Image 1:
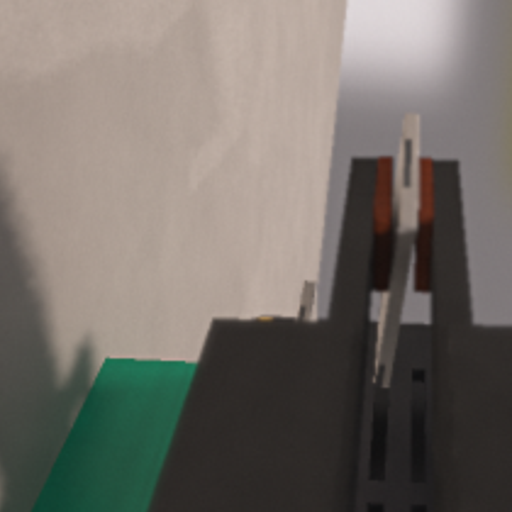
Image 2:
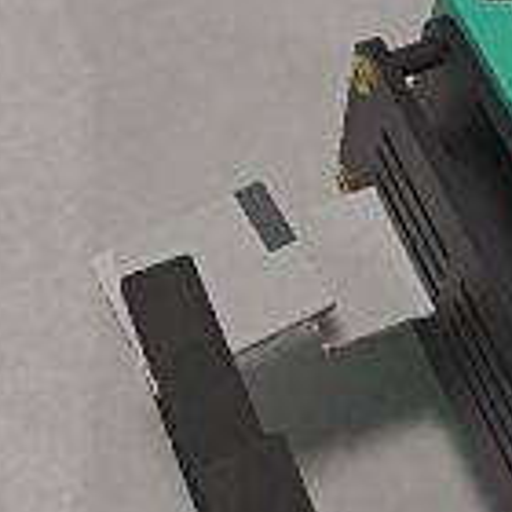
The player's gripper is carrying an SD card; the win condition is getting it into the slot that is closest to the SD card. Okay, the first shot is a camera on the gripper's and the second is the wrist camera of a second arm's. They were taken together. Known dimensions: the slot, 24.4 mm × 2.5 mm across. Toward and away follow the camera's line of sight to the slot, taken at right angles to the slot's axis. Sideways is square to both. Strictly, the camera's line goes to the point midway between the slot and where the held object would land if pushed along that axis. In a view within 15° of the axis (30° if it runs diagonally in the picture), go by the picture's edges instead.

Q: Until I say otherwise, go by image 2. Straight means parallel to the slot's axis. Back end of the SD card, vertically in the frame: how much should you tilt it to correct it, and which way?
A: 6°, up
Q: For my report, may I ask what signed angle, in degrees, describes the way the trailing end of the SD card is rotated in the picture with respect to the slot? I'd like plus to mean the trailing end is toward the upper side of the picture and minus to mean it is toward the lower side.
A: -6°
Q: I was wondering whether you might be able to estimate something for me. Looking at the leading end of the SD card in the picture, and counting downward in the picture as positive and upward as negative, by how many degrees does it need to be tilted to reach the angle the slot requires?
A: +6°
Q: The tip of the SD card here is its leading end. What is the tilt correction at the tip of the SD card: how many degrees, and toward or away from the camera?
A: 6° toward the camera
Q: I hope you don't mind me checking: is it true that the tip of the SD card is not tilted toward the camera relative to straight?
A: Yes
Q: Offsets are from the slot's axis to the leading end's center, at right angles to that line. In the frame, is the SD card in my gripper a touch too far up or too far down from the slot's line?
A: up
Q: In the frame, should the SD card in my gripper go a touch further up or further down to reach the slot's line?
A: down
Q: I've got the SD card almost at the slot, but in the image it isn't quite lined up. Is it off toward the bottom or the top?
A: top
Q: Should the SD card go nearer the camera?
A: Yes
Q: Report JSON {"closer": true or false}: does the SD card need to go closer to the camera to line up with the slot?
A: {"closer": true}
